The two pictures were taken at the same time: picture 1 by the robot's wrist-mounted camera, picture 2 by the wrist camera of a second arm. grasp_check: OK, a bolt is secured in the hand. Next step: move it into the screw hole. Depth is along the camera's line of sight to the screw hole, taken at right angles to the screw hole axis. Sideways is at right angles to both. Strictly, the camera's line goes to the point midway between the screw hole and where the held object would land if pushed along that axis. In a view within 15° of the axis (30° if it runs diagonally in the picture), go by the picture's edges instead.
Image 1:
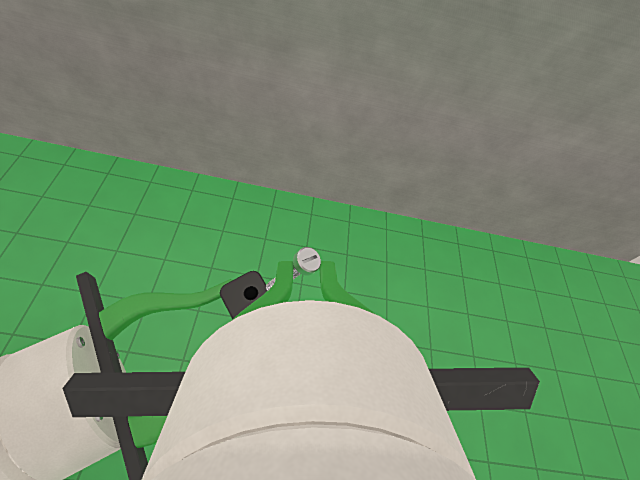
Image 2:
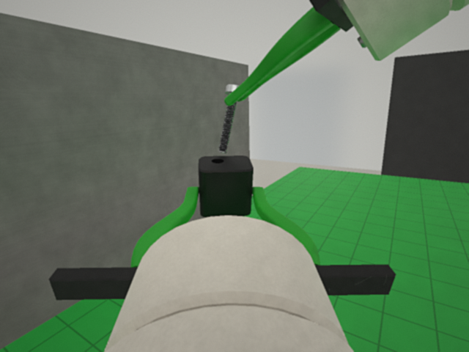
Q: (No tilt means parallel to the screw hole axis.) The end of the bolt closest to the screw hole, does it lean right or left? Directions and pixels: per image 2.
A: It leans left.
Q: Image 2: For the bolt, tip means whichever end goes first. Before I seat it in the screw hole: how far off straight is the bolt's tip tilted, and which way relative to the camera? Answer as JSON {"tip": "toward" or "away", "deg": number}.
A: {"tip": "toward", "deg": 25}
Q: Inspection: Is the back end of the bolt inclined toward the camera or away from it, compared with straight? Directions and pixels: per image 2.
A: The back end is inclined 25° away from the camera.
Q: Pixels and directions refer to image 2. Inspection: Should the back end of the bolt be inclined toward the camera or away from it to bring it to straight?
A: The back end should be inclined 25° toward the camera.
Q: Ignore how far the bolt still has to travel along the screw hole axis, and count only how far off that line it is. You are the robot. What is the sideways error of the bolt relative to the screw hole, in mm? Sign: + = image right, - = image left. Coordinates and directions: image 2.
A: +2.7 mm
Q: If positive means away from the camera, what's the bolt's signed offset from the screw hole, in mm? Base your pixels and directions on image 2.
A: +10.1 mm
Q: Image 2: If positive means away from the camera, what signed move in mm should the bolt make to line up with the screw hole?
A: -10.1 mm
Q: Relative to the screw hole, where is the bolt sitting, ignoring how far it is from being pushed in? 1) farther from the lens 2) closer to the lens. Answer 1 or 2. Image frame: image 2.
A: 1
